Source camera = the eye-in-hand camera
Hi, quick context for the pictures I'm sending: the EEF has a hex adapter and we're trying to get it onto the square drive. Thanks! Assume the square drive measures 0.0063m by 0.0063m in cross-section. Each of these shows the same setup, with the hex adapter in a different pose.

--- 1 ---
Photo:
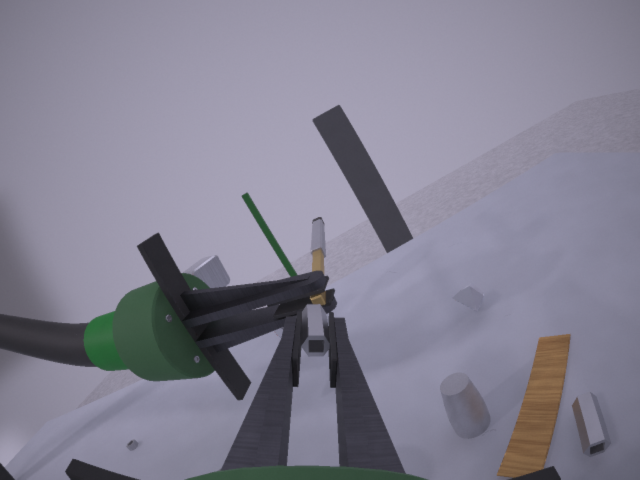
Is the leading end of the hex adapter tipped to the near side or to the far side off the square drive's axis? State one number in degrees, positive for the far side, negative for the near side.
1
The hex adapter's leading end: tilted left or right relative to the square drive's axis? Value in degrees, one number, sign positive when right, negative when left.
-3
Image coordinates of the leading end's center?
[313, 313]
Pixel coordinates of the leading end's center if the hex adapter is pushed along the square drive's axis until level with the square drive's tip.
[313, 303]

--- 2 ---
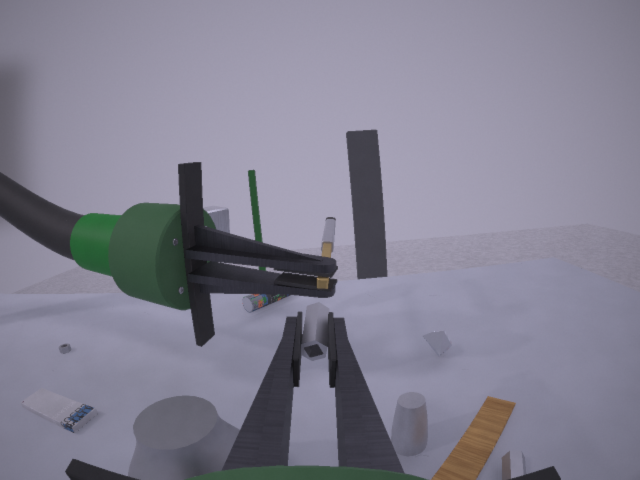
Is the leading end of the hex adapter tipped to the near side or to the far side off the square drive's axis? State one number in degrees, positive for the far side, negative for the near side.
-9
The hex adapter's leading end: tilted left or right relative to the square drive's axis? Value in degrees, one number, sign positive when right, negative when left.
-1
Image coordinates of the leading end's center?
[317, 311]
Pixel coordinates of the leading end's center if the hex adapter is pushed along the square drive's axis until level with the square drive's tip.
[320, 289]
